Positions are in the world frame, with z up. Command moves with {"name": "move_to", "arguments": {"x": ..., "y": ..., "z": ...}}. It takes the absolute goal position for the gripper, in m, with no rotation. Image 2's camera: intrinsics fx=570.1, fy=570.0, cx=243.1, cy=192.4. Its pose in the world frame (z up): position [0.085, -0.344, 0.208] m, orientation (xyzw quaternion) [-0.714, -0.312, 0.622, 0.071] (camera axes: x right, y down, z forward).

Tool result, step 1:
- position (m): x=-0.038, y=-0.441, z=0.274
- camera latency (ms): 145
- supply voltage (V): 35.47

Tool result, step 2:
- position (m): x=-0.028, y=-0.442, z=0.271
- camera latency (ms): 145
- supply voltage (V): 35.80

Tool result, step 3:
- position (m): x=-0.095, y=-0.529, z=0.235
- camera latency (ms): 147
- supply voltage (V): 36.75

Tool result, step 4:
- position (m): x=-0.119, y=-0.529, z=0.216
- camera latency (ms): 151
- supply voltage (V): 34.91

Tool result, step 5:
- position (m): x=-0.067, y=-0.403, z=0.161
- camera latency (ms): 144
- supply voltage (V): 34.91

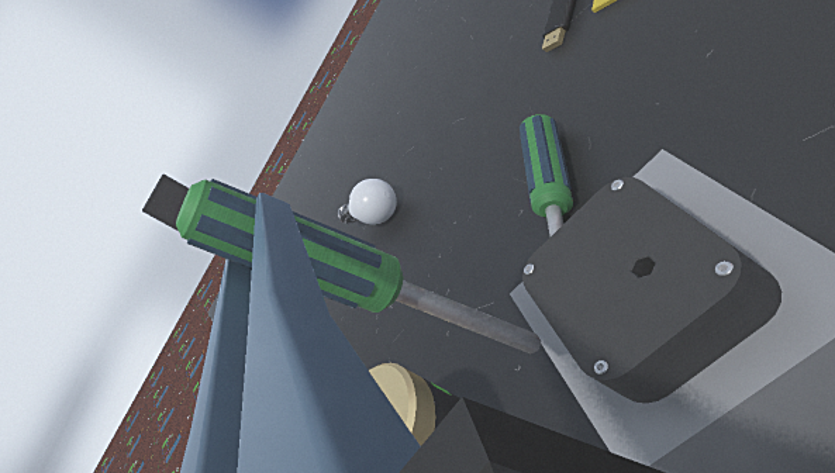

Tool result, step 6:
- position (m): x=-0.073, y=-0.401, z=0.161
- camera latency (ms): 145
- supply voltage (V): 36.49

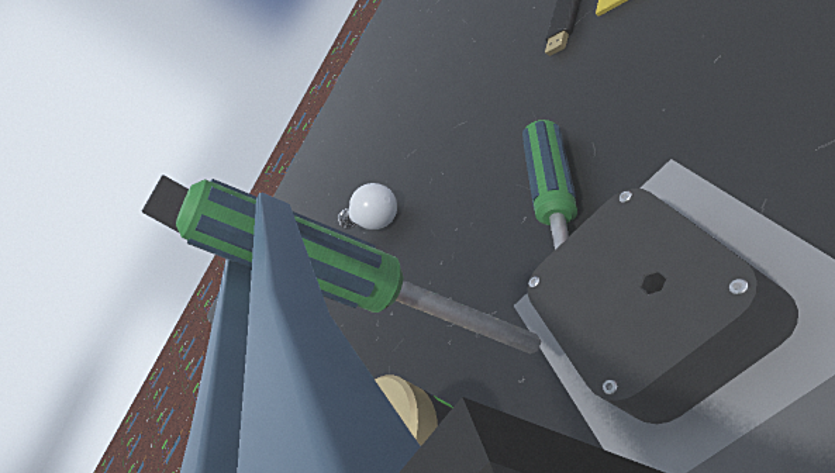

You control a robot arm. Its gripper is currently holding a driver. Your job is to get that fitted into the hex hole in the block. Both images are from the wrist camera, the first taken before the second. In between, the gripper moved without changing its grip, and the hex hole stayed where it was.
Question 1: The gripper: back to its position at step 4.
{"name": "move_to", "arguments": {"x": -0.119, "y": -0.529, "z": 0.216}}

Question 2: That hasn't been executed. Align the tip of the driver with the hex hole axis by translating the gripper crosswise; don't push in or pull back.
{"name": "move_to", "arguments": {"x": -0.059, "y": -0.364, "z": 0.161}}

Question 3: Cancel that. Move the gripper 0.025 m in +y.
{"name": "move_to", "arguments": {"x": -0.073, "y": -0.376, "z": 0.161}}
